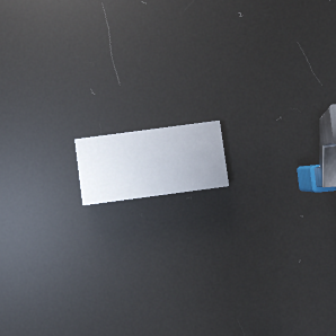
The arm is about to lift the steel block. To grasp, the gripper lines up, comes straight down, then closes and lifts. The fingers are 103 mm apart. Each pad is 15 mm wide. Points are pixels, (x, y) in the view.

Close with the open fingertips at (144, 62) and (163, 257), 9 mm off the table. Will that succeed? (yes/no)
yes
